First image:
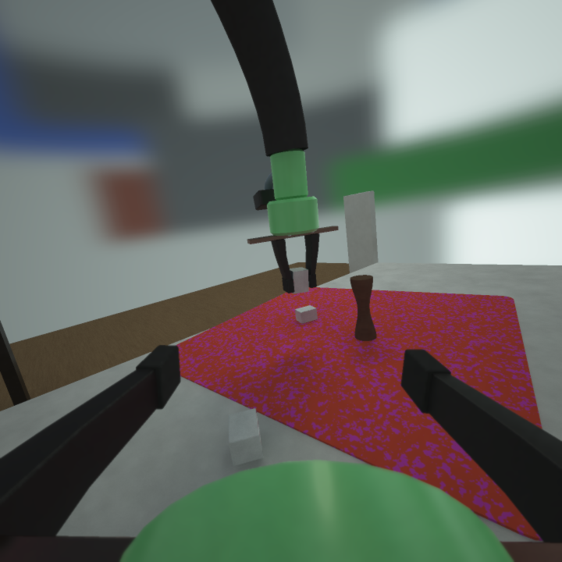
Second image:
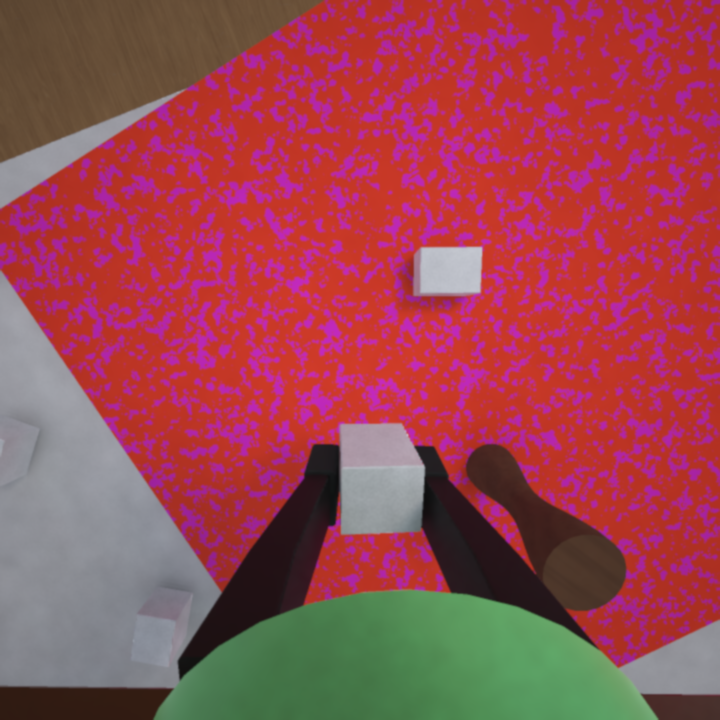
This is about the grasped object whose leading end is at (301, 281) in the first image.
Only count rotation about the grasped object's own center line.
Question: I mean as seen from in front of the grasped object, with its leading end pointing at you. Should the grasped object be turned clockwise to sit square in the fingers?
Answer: no
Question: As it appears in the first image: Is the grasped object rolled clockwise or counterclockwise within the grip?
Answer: clockwise
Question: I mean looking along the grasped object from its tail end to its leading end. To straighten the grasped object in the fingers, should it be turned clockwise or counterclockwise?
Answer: clockwise
